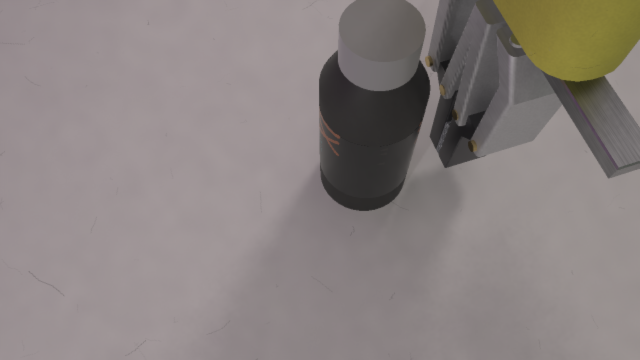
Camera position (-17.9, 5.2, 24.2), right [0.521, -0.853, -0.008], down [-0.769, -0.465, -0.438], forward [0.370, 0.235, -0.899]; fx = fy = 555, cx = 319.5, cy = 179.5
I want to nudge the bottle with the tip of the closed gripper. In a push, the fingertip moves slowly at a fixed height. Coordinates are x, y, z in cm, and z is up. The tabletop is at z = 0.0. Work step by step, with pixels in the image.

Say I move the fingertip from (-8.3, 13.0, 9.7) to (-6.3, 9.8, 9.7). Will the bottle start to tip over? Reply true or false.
Center of mass: (369, 122)
Path: (275, 39) to (388, 39)
The push is 9.7 cm up, and the edge of the base is 2.1 cm past the center of mass.
Tipping takes table friction over about 0.2, and most tables have more.
Answer: true
